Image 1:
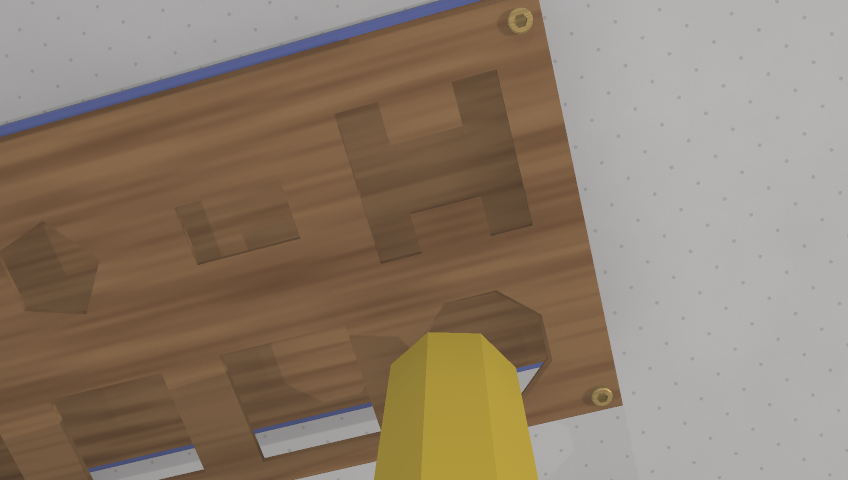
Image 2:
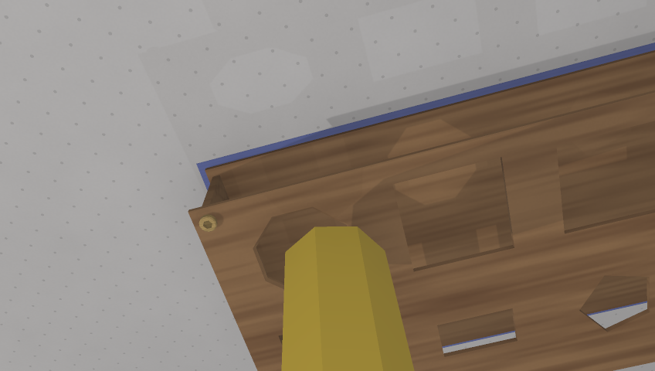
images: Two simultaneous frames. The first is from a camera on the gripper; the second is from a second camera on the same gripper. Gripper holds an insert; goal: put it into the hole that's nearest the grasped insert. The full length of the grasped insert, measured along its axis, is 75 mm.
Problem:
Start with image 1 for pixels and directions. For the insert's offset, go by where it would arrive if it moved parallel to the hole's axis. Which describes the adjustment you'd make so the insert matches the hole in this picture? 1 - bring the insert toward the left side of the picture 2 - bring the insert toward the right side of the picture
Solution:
2
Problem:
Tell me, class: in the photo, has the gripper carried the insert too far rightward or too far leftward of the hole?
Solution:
It has carried it too far leftward.
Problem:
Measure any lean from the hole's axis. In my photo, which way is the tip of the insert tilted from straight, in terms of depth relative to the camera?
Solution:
Away from the camera
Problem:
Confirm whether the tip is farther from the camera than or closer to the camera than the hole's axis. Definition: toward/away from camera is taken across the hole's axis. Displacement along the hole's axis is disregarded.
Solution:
farther
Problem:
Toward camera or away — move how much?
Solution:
2.2 mm toward the camera.
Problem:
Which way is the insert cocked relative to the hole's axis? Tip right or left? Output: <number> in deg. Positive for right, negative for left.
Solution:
+1
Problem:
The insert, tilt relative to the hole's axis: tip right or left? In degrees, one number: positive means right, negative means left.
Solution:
+1
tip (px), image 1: (452, 389)
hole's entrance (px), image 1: (485, 352)
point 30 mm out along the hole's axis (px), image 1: (494, 411)
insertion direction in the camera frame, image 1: [0.01, -0.33, 0.94]
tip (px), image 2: (334, 268)
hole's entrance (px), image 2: (306, 253)
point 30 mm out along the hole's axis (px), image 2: (305, 307)
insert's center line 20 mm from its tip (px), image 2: (338, 308)
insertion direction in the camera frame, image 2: [-0.03, -0.44, 0.90]
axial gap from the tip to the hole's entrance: 14.2 mm
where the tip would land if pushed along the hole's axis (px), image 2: (333, 245)
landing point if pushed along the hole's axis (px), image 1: (451, 362)
